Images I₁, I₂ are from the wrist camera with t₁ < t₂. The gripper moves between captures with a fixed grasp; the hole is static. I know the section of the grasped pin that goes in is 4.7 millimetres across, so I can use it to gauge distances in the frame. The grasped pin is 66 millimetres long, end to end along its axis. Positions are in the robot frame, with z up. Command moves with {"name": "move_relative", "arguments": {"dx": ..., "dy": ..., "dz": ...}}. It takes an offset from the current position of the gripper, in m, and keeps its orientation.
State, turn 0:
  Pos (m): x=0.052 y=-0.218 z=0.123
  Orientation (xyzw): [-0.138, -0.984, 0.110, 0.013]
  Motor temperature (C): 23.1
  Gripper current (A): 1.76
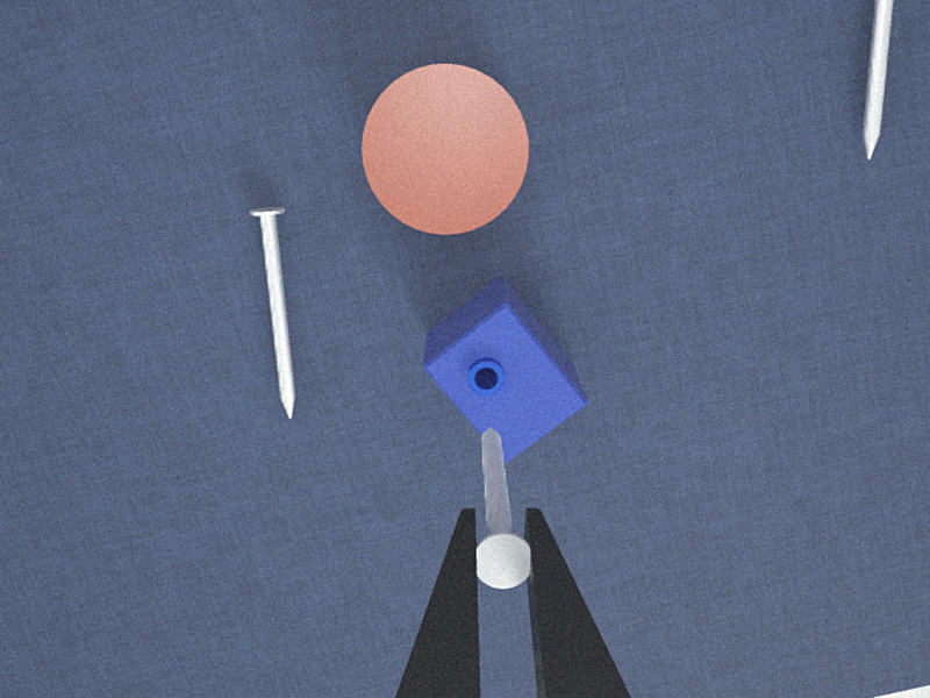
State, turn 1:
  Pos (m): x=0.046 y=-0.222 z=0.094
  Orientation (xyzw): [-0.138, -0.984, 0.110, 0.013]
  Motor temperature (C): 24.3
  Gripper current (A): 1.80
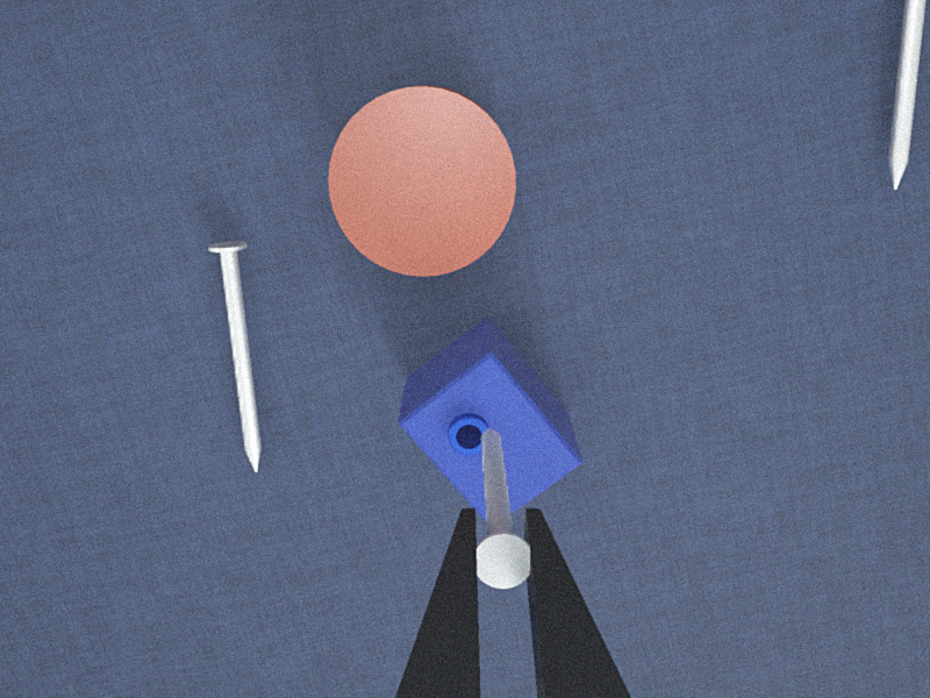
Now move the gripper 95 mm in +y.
{"name": "move_relative", "arguments": {"dx": 0.000, "dy": 0.095, "dz": 0.000}}
